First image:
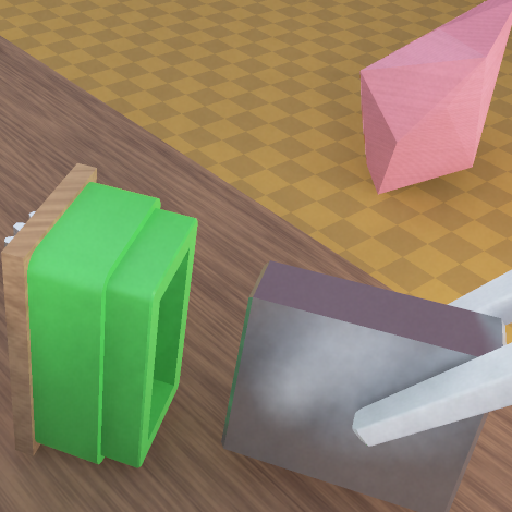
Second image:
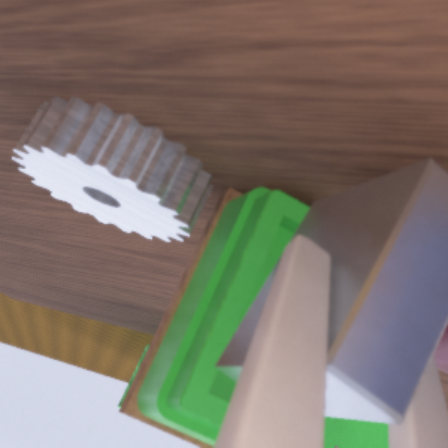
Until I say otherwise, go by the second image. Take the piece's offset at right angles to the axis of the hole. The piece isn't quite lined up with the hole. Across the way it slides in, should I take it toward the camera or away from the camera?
away

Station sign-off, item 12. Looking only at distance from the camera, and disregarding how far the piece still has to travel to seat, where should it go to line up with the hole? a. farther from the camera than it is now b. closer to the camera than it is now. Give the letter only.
a

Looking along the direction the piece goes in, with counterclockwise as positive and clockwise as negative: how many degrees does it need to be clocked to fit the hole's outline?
9°

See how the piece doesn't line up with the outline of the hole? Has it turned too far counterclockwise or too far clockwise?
clockwise

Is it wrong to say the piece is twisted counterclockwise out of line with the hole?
Yes

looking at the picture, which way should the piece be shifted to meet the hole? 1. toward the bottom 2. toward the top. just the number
1

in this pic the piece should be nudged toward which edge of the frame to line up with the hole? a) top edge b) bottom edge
b
